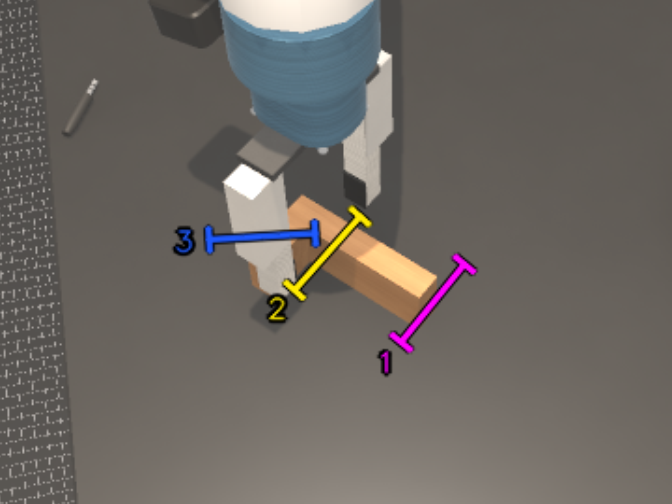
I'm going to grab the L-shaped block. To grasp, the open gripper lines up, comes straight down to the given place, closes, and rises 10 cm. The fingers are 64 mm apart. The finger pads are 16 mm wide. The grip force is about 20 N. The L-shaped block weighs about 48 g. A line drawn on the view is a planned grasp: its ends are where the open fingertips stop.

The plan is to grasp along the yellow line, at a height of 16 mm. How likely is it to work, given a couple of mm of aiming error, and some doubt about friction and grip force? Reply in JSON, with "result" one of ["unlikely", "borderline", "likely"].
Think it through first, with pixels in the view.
Open fingertips: (294, 290) and (360, 216)
Way in: clear.
The fingers overlap it by 18 mm from their tips.
Width at the pads: 17 mm
Once gripped, the pads press on it head-on.
Weight: about 48 g
Center of mass: (339, 260), 11 mm horizontally from the middle of where it's gripped
The pads can hold that.
Answer: {"result": "likely"}
